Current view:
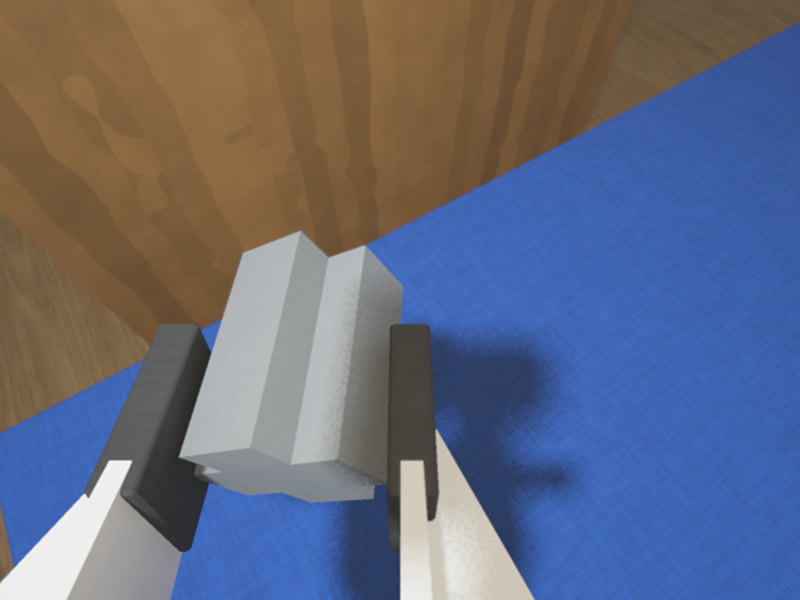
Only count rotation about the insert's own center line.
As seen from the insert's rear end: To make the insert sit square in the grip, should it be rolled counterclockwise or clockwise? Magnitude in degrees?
Clockwise, 30 degrees
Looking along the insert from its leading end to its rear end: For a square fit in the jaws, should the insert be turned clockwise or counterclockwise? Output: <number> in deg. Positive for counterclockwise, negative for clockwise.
30
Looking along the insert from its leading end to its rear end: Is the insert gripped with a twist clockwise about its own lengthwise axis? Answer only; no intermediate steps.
Yes
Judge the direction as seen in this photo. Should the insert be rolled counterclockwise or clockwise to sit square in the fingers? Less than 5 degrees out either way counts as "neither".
Clockwise
